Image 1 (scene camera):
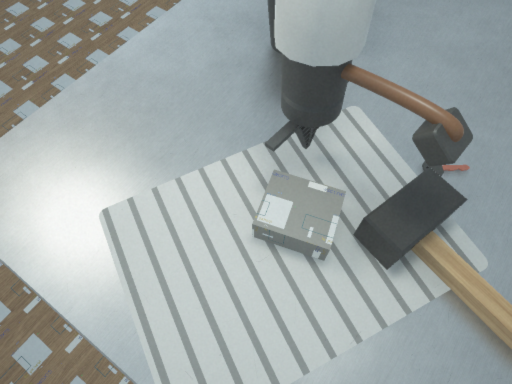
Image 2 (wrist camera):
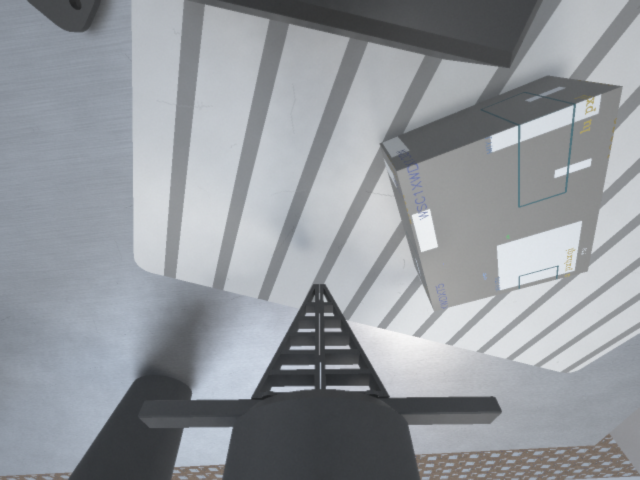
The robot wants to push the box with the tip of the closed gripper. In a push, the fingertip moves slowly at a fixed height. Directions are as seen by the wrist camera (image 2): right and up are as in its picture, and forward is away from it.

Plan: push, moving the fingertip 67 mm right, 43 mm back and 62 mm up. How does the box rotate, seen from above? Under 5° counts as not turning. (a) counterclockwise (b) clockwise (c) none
b
